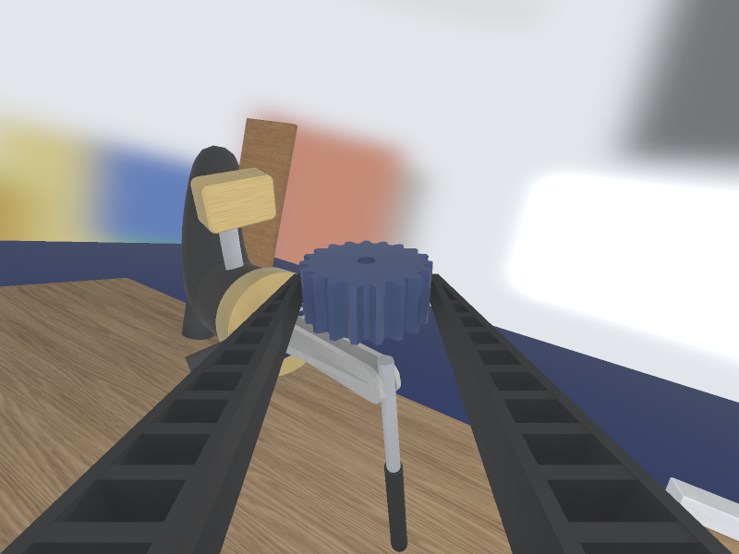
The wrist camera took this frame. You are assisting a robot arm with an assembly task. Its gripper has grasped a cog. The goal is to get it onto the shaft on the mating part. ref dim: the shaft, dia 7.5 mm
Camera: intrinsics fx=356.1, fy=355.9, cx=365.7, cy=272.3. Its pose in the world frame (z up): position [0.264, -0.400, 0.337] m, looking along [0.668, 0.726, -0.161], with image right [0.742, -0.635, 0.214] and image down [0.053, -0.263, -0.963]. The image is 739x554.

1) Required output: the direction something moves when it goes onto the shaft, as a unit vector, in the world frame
[0.38, 0.00, -0.93]
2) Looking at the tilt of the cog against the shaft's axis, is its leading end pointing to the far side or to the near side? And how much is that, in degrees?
near side, 1.3 deg
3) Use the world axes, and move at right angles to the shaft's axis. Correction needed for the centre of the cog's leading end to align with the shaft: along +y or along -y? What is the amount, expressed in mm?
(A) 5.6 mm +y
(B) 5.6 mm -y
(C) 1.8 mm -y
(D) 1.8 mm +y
B
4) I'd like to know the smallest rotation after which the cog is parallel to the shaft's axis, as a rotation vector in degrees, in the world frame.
[-2, -5, -1]
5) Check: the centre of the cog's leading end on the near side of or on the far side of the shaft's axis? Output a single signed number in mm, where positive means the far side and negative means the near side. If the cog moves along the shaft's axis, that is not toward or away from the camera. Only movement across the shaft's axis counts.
1.9
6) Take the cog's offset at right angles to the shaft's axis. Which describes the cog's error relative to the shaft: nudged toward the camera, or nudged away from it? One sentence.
It's nudged away from the camera.
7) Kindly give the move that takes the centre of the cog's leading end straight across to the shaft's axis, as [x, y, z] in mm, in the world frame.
[3.7, -5.6, 1.5]
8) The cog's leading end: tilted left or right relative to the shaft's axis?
left
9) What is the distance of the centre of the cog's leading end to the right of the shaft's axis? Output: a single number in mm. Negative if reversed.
-6.6
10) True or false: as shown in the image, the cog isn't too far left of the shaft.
False
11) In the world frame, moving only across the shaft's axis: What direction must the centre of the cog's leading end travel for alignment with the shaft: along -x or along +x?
+x
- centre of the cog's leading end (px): (366, 310)
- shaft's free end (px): (385, 360)
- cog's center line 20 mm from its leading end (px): (366, 266)
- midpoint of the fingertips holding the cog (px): (366, 284)
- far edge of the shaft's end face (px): (384, 355)
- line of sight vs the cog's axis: 61.6 deg
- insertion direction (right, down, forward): [0.08, 0.91, 0.40]
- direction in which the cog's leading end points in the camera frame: [0.00, 0.92, 0.38]
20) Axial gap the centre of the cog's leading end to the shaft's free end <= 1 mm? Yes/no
no
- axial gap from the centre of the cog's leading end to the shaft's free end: 25.8 mm
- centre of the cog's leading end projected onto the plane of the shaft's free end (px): (370, 358)
